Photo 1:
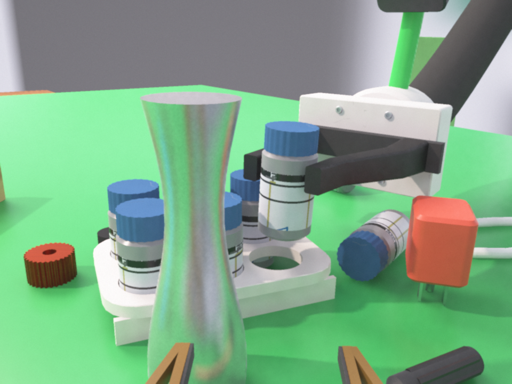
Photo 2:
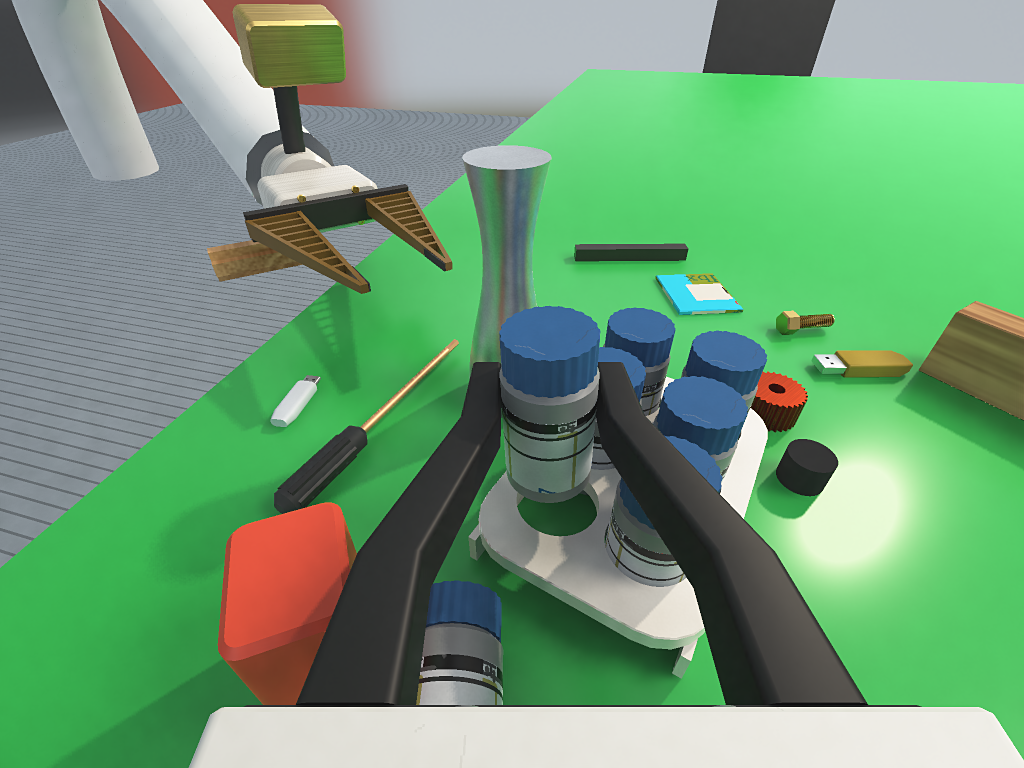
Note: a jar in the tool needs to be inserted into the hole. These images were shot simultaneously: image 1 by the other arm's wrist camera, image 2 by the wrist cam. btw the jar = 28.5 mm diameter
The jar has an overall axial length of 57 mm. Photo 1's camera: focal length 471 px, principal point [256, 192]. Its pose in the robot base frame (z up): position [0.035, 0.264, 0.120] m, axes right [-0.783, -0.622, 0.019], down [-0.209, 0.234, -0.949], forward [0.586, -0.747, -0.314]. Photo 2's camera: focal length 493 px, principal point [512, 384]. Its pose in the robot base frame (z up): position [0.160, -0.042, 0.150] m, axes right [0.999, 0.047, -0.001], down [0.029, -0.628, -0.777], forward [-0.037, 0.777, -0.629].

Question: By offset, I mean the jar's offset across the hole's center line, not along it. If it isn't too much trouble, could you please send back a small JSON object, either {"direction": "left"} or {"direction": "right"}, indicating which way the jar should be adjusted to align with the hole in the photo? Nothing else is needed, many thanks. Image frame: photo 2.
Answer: {"direction": "right"}

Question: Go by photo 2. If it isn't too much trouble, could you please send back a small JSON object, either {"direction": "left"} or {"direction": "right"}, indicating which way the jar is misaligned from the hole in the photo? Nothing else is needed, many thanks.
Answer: {"direction": "left"}

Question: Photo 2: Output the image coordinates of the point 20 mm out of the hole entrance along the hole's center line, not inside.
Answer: [560, 463]

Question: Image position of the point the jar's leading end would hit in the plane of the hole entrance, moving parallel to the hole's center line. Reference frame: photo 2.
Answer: [546, 502]

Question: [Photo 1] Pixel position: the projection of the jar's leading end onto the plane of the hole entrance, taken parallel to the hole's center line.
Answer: [282, 258]

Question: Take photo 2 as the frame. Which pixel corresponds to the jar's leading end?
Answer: [548, 472]

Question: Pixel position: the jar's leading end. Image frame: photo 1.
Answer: [283, 231]

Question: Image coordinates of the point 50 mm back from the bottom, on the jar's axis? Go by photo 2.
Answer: [549, 353]

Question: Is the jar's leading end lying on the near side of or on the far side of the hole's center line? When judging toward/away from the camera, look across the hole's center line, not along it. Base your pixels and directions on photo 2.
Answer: Near side

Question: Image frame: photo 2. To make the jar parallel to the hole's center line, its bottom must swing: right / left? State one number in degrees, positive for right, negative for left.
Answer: -2

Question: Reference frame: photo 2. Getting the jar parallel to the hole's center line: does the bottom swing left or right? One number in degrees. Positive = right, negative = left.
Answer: -2

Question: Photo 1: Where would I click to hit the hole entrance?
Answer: [275, 257]

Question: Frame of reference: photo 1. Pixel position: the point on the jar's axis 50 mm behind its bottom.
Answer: [291, 140]

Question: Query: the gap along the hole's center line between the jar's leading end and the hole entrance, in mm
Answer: 16.3 mm

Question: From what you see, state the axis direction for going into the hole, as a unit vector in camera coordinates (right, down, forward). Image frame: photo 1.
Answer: [-0.02, 0.95, 0.31]

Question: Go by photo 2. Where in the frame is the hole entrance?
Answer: [557, 500]
